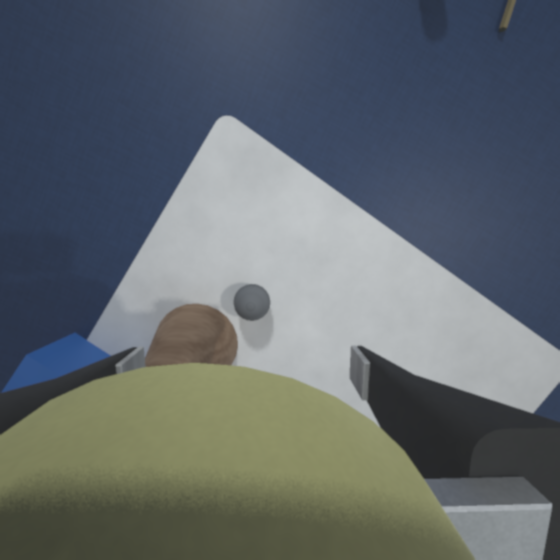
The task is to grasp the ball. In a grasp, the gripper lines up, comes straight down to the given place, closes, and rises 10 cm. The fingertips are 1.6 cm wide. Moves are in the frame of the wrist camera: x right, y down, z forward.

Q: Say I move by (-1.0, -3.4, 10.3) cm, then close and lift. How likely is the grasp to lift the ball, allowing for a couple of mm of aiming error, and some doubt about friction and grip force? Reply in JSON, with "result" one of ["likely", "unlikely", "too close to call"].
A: {"result": "too close to call"}

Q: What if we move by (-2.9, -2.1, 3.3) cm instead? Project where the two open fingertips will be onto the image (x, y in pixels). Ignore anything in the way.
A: (126, 306) and (284, 306)

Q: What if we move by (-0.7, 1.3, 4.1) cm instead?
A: (169, 362) and (319, 361)

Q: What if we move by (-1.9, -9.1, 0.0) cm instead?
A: (102, 155) and (307, 158)

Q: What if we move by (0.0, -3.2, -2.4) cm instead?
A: (108, 291) and (368, 291)

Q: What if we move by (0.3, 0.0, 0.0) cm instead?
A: (152, 363) and (356, 361)

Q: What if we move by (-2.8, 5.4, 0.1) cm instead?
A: (83, 484) and (287, 480)

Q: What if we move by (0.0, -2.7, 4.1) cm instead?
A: (181, 295) and (331, 295)

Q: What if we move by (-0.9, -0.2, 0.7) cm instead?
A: (134, 354) and (326, 353)
